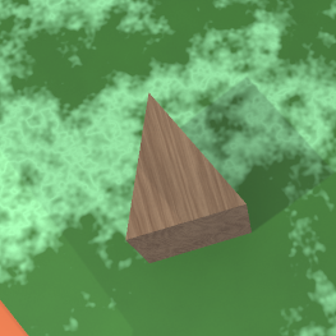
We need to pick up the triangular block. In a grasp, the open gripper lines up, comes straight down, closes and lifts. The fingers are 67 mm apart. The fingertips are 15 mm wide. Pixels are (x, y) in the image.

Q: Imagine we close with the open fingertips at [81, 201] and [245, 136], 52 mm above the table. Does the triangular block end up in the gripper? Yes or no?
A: No
